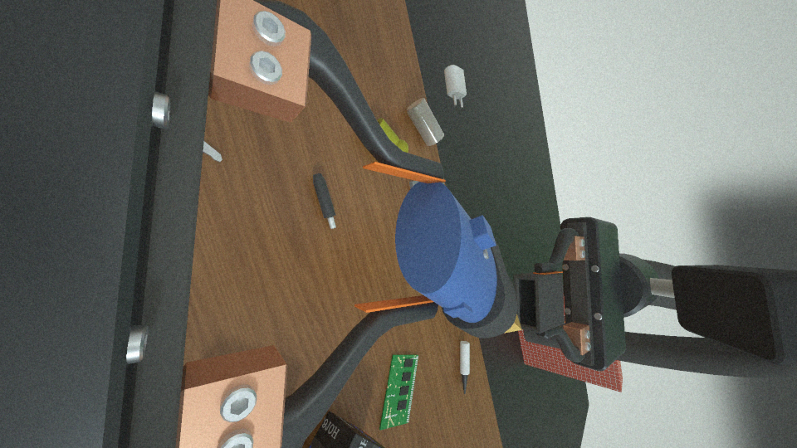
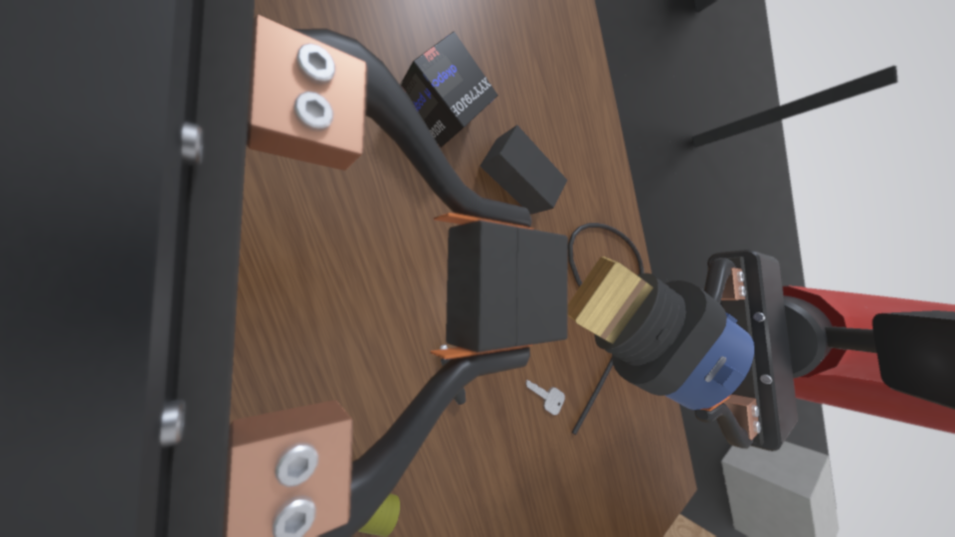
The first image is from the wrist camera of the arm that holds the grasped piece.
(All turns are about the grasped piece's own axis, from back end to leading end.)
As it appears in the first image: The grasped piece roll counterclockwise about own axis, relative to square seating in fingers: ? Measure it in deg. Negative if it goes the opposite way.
26

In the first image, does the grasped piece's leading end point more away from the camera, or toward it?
Away

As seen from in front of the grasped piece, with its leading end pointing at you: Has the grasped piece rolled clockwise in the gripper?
Yes

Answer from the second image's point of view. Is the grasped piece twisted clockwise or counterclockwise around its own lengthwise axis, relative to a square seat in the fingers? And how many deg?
Clockwise, 26°
